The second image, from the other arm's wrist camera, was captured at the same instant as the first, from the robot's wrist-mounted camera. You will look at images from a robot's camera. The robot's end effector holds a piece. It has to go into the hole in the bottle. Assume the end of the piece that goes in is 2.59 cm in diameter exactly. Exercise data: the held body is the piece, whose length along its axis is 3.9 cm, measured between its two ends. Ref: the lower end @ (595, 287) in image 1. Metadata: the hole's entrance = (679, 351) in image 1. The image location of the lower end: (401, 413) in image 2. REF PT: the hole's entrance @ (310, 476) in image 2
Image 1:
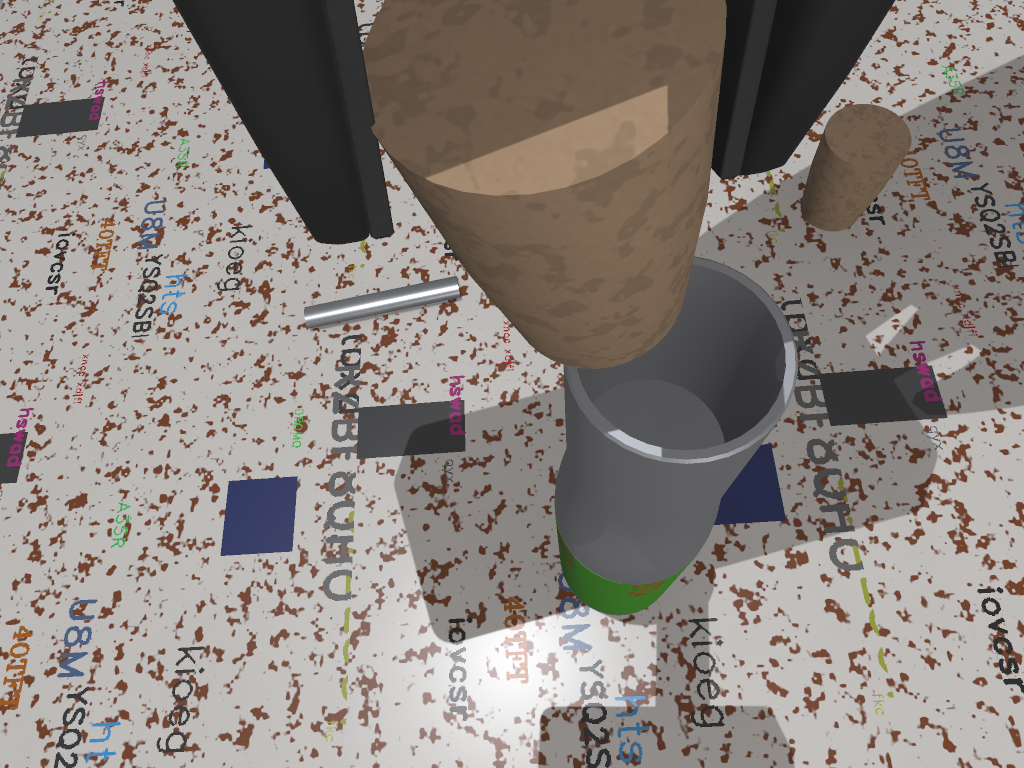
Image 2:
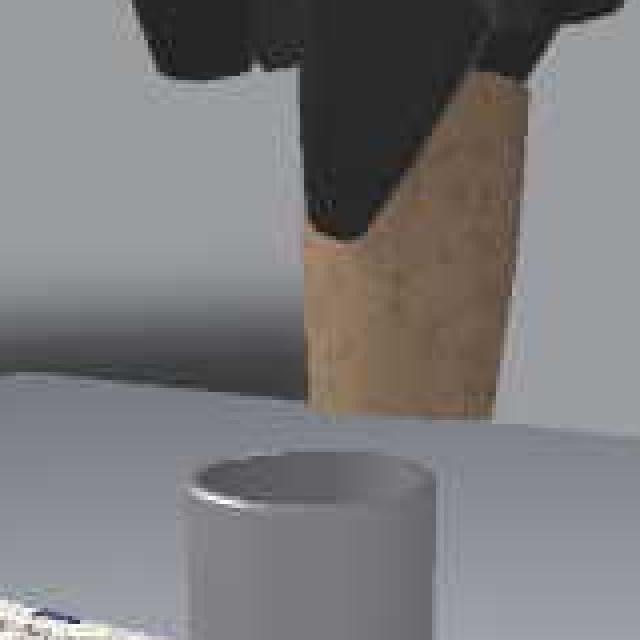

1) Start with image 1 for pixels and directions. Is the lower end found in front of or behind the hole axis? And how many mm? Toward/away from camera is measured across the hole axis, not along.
3.7 mm behind

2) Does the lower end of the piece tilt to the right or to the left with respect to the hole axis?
right

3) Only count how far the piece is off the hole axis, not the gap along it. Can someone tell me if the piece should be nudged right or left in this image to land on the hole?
It should be nudged right.

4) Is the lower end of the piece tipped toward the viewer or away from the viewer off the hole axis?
away

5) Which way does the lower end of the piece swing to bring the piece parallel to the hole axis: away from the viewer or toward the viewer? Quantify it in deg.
4 degrees toward

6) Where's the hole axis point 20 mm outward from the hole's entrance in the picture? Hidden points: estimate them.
(704, 266)

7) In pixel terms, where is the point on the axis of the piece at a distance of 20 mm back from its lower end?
(571, 191)

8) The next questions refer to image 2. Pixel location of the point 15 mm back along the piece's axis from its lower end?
(407, 287)

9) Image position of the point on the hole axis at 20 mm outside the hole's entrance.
(308, 305)

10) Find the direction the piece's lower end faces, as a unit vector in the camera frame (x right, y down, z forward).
[-0.05, 1.00, 0.03]

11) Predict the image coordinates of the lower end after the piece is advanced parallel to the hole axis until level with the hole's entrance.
(401, 465)

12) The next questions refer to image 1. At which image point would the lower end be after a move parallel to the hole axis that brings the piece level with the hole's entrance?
(594, 312)
